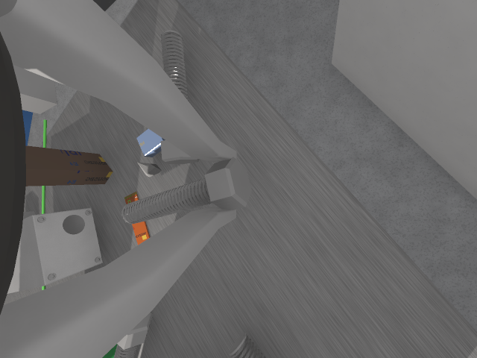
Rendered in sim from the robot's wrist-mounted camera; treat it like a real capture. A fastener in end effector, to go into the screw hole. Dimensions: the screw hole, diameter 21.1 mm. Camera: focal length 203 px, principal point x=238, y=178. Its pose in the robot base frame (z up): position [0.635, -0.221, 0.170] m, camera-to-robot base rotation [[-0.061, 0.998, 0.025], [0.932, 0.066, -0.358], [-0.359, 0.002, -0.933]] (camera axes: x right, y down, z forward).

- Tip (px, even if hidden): x=131, y=213
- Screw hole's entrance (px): x=74, y=224
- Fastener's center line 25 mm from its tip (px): x=149, y=208
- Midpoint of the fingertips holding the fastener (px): x=223, y=184
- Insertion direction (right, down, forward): [-0.89, 0.30, 0.34]
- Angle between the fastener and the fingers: 84°
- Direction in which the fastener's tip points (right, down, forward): [-0.87, 0.26, 0.42]
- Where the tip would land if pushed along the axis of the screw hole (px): x=75, y=232
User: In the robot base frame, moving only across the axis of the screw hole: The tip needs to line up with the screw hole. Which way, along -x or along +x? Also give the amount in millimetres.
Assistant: 8 mm -x
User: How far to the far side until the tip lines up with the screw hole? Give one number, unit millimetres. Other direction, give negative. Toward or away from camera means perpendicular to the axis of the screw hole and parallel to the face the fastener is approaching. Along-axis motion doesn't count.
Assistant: 2
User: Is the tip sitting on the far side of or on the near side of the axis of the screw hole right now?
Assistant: Near side
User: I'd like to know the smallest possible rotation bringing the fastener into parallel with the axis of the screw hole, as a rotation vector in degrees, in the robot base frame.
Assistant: [-4, -2, 2]
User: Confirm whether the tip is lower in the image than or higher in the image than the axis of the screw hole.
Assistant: Lower
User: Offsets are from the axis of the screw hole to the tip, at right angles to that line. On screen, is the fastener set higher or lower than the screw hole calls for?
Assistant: lower
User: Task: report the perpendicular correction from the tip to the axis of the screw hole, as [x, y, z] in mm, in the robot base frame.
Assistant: [-8.3, -3.2, -0.5]
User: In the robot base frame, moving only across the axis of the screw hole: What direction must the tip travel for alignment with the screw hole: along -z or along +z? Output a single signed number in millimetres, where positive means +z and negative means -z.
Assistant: -1
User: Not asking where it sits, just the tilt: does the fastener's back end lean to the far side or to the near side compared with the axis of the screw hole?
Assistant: Near side
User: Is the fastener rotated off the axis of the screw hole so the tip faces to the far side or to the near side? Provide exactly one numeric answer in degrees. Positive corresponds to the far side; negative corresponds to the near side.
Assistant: 5
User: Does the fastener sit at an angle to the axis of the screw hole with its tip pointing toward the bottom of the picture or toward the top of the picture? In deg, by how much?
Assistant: 1° up
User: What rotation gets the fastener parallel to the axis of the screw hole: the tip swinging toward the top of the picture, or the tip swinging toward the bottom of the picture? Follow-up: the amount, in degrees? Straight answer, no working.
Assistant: 1° down
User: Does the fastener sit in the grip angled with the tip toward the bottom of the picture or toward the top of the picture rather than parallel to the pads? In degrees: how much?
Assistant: 15° down
